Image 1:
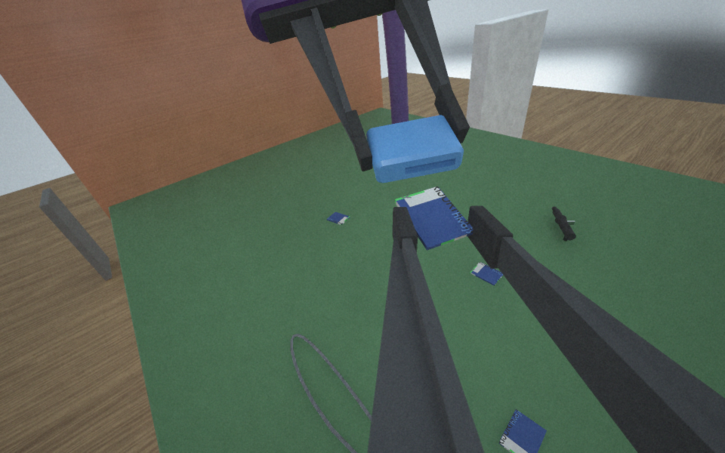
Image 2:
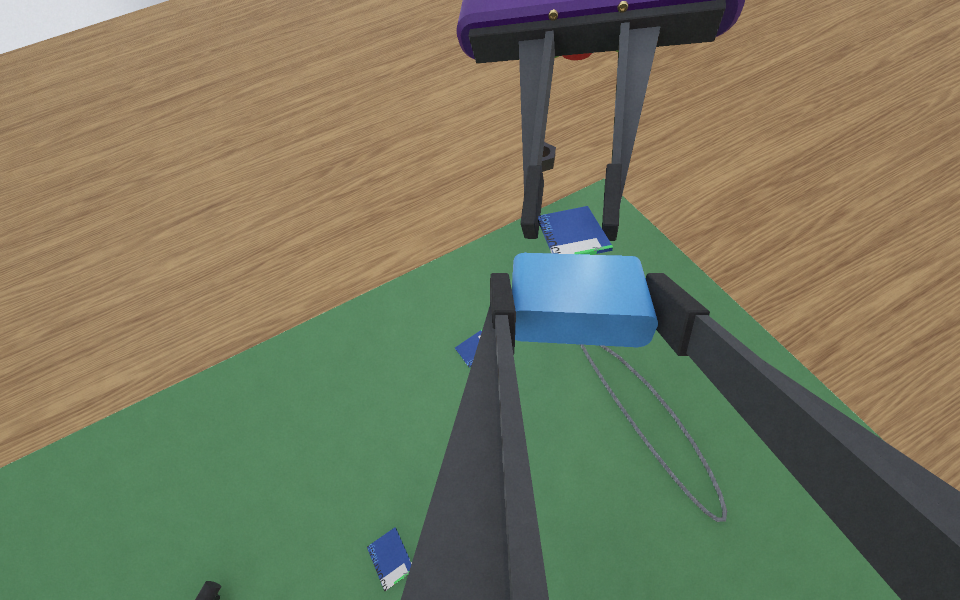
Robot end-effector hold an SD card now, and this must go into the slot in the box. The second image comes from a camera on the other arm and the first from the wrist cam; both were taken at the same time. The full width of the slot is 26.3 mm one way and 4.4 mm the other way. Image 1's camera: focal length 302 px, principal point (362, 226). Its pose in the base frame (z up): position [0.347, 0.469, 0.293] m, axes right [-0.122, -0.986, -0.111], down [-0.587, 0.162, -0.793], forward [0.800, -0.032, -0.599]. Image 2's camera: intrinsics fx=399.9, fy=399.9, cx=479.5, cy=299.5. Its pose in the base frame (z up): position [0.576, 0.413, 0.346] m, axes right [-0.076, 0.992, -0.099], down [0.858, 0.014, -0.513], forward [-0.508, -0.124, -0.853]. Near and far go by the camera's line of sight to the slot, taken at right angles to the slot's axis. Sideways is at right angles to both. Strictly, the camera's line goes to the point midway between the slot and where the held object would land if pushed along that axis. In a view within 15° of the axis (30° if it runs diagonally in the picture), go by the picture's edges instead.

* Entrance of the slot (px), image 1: (430, 166)
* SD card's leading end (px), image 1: (416, 193)
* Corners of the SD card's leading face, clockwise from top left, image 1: (394, 198), (437, 186), (437, 189), (394, 202)
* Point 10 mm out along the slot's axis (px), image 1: (435, 179)
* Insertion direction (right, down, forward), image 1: [-0.15, -0.76, 0.63]
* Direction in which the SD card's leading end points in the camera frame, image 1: [-0.37, -0.70, 0.61]
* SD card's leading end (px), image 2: (584, 254)
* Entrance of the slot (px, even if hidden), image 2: (560, 267)
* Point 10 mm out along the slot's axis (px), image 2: (559, 251)
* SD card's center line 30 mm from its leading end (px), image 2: (563, 214)
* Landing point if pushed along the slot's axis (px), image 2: (587, 276)
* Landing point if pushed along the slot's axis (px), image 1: (409, 176)
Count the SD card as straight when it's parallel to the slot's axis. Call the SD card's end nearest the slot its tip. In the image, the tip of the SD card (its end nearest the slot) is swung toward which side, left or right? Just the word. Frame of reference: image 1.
left
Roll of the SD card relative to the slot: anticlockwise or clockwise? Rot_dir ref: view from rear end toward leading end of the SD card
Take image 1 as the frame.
Clockwise
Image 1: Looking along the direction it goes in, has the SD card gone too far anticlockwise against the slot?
No
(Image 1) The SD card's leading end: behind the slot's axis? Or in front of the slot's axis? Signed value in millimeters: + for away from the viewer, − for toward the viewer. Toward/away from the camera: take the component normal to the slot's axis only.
0.7
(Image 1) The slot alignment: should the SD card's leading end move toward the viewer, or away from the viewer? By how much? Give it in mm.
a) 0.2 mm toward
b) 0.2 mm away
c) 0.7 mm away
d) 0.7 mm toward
d
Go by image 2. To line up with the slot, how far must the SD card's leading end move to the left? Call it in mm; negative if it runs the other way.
9.6
